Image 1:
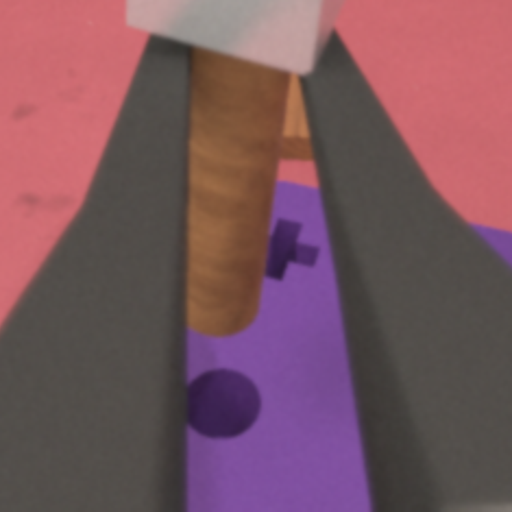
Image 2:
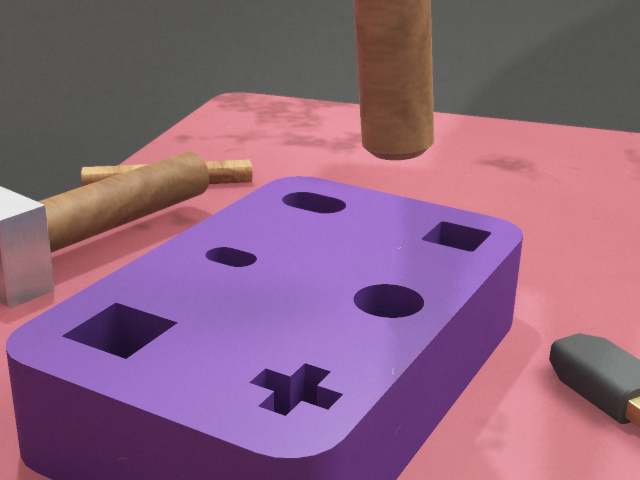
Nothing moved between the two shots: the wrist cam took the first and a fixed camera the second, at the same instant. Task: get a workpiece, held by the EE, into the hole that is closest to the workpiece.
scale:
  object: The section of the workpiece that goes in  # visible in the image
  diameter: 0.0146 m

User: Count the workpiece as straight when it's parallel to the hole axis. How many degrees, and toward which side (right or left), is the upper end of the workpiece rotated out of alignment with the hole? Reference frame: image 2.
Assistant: 6° to the left
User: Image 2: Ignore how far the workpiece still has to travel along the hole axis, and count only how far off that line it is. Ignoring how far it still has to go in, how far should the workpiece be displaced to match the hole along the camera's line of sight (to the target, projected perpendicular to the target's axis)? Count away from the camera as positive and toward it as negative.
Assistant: -3.2 mm
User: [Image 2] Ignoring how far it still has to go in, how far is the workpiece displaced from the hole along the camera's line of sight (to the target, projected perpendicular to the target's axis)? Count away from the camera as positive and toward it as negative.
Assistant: +3.2 mm
